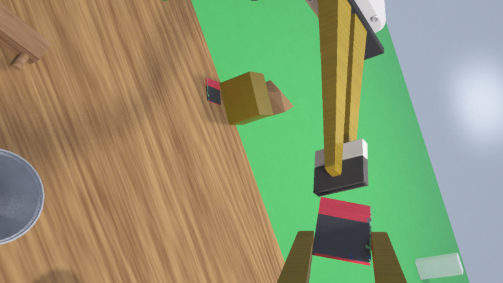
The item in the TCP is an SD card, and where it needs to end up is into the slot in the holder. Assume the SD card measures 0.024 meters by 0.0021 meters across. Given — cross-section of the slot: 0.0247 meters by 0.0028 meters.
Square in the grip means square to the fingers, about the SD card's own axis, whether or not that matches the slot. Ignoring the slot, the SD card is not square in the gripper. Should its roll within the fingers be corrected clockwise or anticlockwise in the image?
Anticlockwise
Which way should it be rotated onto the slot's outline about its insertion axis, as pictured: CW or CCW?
CCW
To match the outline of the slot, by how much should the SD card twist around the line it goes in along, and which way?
Anticlockwise, 38°.
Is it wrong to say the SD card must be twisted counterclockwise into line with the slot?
No
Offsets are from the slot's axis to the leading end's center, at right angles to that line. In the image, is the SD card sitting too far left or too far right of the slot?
Right
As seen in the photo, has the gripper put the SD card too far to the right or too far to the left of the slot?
It has put it too far to the right.
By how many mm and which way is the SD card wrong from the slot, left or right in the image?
3 mm right
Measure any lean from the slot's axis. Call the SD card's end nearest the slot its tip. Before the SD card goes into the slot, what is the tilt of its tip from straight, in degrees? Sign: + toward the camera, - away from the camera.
-22°
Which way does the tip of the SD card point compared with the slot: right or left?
Right
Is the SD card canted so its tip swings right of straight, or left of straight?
Right
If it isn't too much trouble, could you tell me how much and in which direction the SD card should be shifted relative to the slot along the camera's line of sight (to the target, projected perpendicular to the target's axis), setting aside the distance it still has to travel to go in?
2 mm away from the camera
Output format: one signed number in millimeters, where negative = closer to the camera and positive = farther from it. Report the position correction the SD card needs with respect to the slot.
2
